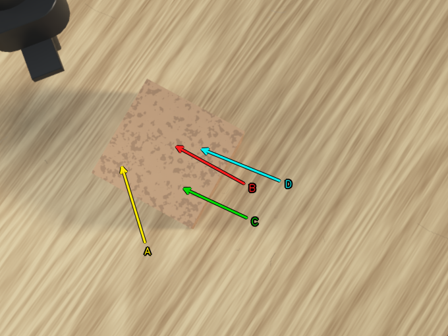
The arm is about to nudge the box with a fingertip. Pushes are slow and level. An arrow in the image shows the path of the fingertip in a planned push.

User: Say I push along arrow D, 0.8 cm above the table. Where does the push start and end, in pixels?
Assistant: From [279, 180] to [202, 149]

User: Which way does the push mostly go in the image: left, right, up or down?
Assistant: left

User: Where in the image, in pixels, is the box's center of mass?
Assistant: [170, 156]

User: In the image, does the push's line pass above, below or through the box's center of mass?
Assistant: Above it

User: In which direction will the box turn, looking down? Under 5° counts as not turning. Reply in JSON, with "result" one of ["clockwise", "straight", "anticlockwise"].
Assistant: {"result": "anticlockwise"}
